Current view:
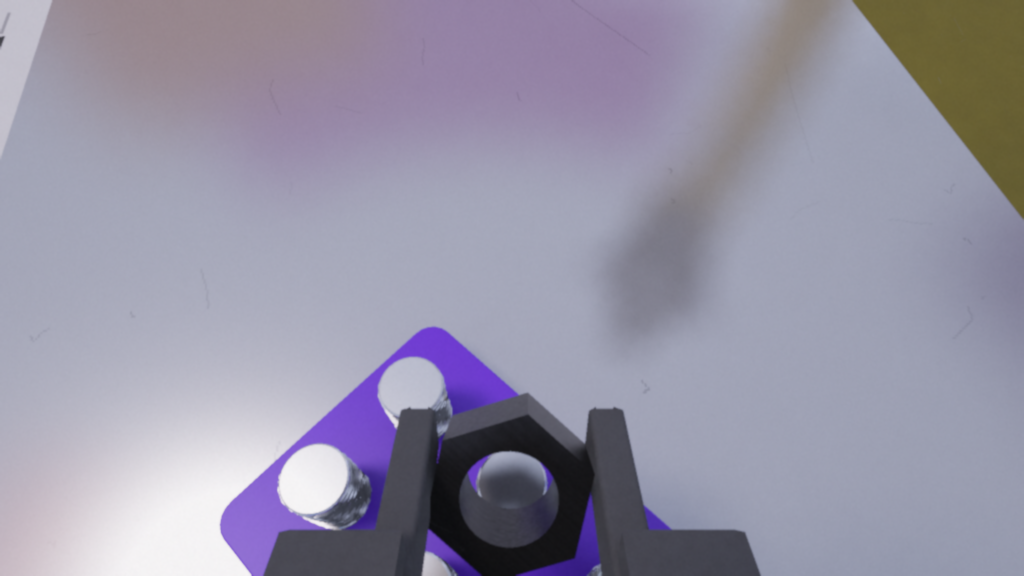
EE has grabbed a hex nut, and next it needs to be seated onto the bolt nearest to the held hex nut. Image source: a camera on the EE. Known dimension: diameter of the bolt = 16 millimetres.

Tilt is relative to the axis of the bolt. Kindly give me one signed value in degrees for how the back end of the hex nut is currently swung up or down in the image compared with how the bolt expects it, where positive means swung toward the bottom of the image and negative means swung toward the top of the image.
+34°

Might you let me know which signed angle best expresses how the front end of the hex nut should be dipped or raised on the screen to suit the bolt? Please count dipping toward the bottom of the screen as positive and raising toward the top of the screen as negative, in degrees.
+34°

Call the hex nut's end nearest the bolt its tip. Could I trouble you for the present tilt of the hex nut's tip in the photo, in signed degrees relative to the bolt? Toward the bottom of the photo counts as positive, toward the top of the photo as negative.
-34°

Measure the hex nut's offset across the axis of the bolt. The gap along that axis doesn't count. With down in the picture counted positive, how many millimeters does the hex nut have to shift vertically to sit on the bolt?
-0.8 mm

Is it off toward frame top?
No

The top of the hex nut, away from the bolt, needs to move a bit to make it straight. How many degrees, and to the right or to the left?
2° to the right

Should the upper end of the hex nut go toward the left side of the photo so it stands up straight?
No

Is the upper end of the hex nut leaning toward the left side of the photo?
Yes
